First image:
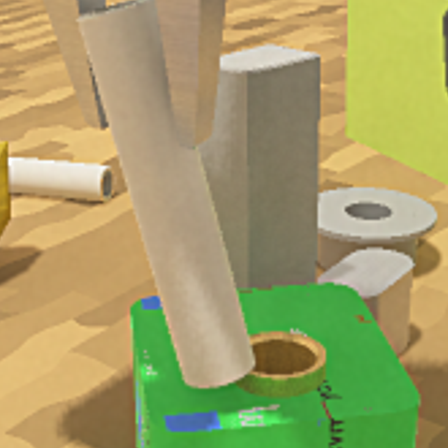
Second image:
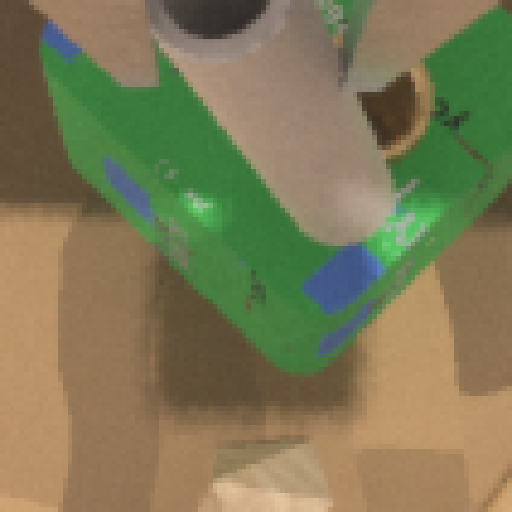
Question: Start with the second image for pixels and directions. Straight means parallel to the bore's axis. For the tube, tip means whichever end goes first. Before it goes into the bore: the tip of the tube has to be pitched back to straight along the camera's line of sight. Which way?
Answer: Toward the lens
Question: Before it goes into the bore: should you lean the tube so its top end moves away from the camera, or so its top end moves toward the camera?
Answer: away
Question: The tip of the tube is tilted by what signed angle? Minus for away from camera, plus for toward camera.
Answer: -7.9°
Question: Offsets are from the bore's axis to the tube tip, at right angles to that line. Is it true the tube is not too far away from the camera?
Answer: Yes
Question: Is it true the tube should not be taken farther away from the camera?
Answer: No
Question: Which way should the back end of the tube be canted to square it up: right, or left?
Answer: It should be canted right.
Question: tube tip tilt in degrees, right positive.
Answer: 11.8
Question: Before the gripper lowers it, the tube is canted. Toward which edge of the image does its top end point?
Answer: Left
